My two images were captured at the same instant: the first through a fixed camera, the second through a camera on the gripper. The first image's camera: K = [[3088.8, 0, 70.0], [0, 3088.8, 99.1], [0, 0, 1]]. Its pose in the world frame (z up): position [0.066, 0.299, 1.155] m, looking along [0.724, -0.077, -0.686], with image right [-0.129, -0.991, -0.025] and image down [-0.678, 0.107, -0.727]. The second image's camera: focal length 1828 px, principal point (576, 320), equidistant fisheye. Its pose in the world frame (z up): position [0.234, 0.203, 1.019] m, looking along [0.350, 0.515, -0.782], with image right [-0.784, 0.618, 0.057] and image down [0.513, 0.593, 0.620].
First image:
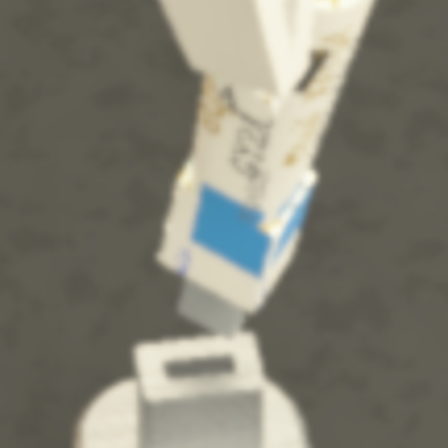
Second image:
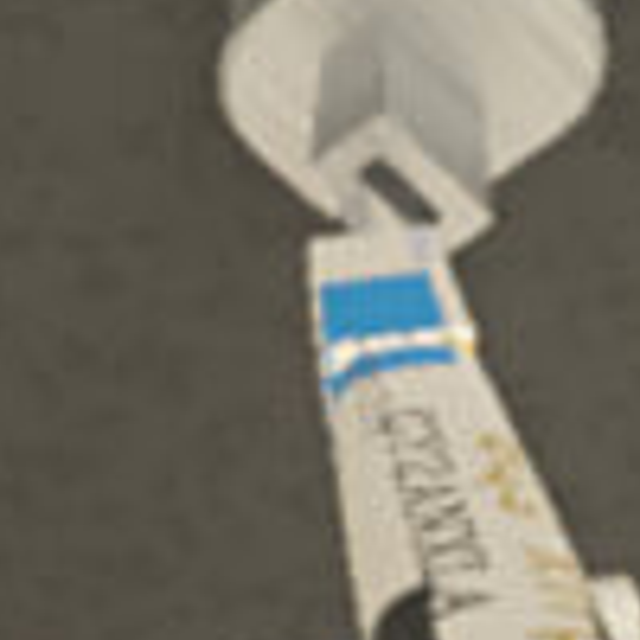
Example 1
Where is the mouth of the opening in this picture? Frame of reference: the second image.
(399, 195)

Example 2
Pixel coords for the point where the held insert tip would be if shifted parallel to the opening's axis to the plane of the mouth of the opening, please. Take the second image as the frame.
(356, 205)

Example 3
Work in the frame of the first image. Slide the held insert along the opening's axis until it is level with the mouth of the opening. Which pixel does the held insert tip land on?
(208, 343)

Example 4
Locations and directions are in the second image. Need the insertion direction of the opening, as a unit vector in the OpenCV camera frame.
[-0.06, -0.62, 0.78]

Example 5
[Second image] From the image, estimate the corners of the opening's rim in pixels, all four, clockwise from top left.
(351, 173), (379, 153), (447, 217), (419, 236)

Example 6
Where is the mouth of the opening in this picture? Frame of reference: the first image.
(199, 366)

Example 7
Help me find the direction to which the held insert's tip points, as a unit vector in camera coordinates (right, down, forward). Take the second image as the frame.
[-0.22, -0.41, 0.88]

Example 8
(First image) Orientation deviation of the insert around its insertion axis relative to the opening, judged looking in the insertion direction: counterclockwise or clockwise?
clockwise

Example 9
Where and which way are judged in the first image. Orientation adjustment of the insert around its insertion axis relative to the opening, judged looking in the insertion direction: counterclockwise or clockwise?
counterclockwise

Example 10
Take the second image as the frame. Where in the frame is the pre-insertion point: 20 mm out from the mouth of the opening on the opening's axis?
(394, 359)

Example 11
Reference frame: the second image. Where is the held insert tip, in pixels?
(354, 234)

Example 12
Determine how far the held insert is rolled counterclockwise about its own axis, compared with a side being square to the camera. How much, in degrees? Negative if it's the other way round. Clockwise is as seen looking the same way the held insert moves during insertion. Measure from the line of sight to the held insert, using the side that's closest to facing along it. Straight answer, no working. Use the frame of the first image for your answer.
-16

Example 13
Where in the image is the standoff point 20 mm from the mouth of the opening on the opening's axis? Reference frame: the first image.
(200, 239)

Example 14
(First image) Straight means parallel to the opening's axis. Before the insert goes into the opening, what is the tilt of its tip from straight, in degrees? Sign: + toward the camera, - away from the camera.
-15°

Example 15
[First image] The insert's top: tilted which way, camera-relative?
Toward the camera.

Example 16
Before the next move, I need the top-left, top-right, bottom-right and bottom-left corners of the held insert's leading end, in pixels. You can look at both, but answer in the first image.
(185, 298), (240, 329), (231, 342), (176, 311)

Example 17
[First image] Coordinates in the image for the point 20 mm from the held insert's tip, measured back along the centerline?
(232, 231)

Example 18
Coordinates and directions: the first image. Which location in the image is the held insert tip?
(208, 320)

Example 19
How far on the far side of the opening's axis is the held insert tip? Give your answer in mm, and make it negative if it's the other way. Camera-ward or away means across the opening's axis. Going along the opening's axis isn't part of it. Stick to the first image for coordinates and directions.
3.4

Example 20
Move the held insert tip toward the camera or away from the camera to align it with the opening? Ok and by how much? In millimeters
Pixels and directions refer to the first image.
Toward, 3.4 mm

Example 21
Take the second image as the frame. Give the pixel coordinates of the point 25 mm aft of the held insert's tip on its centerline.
(397, 378)

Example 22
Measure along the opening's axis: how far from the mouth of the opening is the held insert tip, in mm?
3.8 mm

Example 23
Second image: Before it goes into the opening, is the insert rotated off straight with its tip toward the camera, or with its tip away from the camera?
It's rotated with its tip away from the camera.

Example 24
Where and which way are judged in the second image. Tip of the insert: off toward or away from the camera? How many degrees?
Away, 14°
